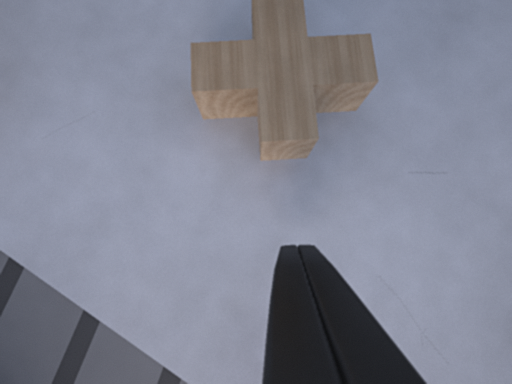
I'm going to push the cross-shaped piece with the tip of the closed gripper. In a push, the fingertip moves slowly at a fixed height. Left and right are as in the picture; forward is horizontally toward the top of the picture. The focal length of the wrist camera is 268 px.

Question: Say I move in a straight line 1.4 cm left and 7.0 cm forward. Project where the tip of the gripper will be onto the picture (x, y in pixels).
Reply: (263, 101)

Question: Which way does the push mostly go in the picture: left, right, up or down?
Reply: up

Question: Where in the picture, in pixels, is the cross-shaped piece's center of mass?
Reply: (280, 79)

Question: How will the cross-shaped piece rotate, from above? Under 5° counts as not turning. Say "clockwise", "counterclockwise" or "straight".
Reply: clockwise

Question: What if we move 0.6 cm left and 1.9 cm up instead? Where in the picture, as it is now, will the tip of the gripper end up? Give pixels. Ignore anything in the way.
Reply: (289, 251)

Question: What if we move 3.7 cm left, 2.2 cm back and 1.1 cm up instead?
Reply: (205, 311)
